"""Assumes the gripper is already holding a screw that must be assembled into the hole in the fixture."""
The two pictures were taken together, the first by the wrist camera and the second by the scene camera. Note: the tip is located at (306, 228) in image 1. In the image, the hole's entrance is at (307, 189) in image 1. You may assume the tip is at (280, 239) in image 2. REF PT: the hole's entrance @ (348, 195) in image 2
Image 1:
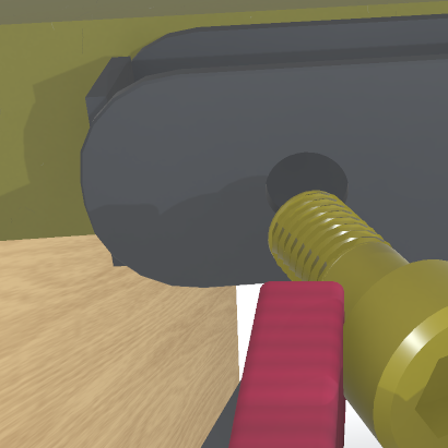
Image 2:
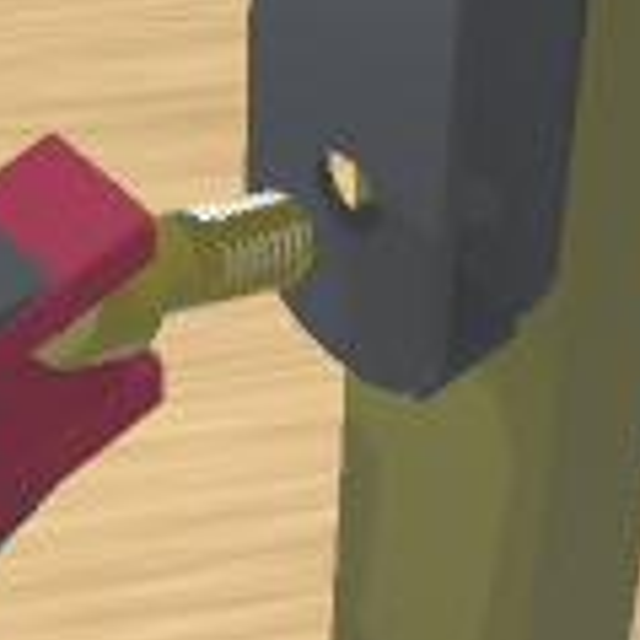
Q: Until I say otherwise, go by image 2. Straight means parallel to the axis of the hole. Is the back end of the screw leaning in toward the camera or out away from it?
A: toward
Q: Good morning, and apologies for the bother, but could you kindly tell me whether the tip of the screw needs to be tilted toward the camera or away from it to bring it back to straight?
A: Toward
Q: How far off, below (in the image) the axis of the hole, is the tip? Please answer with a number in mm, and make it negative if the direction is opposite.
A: 0.0
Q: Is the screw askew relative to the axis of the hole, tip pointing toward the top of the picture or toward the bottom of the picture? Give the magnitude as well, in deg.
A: 15 degrees down
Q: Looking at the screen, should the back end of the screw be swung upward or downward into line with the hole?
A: downward
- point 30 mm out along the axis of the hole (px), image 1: (304, 317)
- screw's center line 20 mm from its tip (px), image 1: (377, 302)
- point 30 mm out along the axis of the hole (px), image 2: (157, 319)
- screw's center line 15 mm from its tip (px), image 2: (190, 258)
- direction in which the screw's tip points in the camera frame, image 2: [0.62, -0.10, 0.78]
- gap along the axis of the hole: 10.9 mm
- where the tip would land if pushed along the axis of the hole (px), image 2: (348, 195)
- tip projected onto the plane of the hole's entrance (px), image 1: (307, 189)
